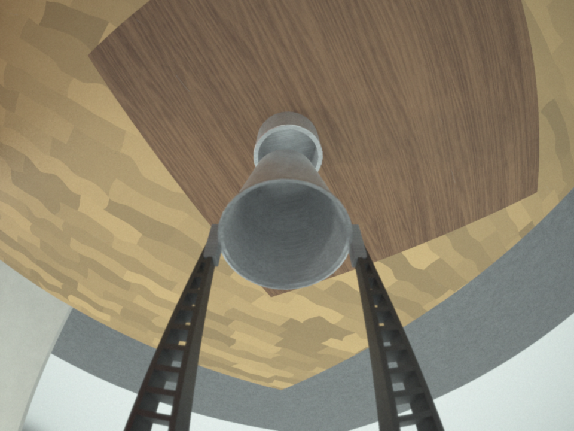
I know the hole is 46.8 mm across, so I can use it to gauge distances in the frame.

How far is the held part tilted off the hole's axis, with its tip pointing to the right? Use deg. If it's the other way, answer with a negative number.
-0.2
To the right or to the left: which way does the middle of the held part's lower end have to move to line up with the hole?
right
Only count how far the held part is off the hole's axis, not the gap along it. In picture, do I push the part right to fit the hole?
Yes
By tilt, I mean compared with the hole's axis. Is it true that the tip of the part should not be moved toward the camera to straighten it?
No
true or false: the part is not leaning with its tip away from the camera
false
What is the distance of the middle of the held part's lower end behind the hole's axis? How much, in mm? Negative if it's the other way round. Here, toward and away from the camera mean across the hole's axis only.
7.0
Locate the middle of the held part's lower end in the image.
(284, 178)
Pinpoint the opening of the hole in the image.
(288, 157)
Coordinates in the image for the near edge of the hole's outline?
(287, 129)
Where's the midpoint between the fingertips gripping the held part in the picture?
(285, 229)
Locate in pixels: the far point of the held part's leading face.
(285, 205)
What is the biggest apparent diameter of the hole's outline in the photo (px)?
60 px
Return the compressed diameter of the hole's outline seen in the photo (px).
54 px
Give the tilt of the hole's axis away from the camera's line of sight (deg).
24.7 degrees
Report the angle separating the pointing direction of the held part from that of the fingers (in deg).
8.2 degrees
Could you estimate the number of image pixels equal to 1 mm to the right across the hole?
1.3
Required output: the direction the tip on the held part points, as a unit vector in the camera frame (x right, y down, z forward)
[0.00, -0.53, 0.85]
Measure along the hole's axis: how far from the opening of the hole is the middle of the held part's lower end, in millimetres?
21.0 mm
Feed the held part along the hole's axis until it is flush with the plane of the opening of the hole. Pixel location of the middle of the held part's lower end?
(284, 165)
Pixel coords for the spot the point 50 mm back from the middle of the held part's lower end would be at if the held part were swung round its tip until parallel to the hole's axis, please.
(284, 220)
